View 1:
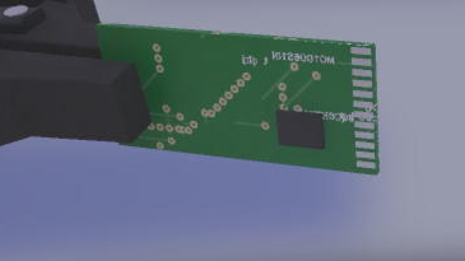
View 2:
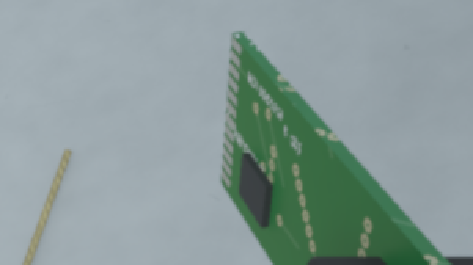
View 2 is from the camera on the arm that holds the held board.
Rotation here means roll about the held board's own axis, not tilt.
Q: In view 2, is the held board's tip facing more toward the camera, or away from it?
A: Away
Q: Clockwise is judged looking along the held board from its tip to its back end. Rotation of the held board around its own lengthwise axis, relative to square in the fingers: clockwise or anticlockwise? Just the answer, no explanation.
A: Clockwise
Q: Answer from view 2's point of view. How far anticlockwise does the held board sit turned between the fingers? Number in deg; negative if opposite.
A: 10
